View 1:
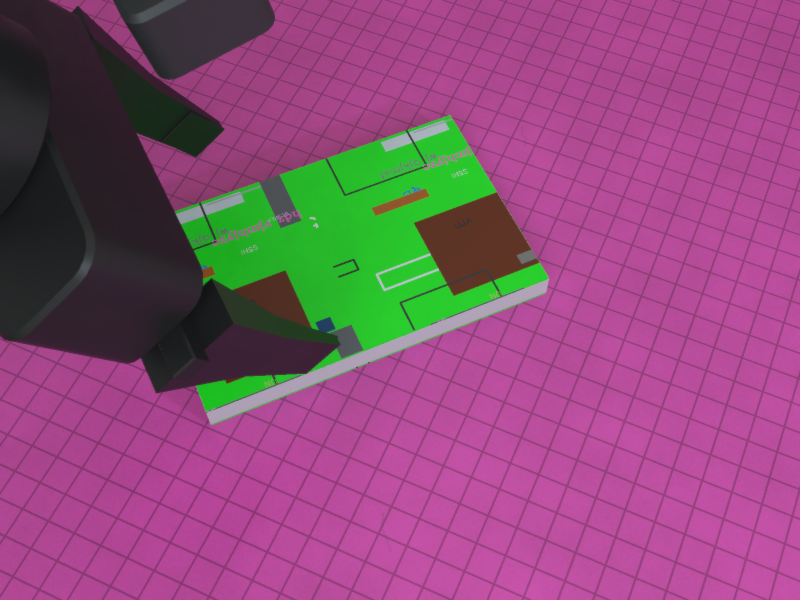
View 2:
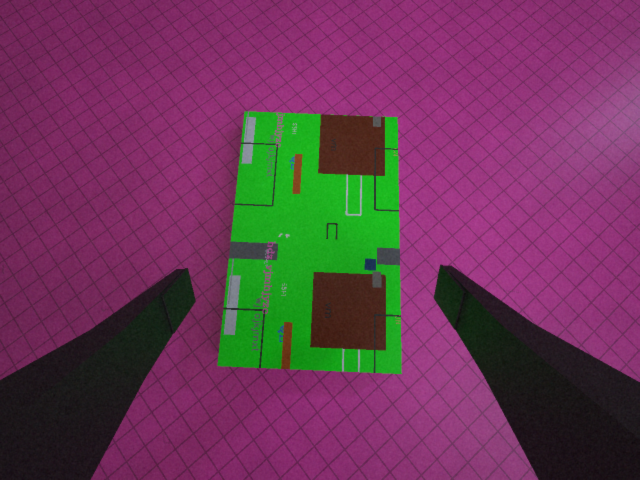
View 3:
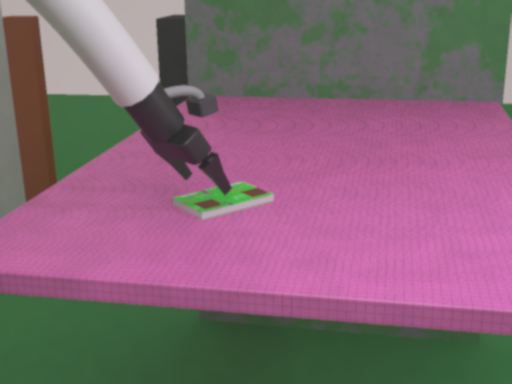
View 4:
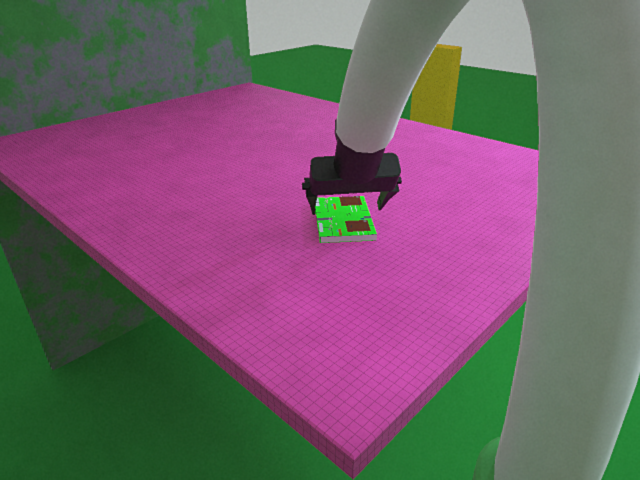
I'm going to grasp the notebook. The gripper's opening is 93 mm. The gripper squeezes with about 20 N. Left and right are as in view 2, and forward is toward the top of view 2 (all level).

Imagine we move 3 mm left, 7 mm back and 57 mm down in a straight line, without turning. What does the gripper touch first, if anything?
The table
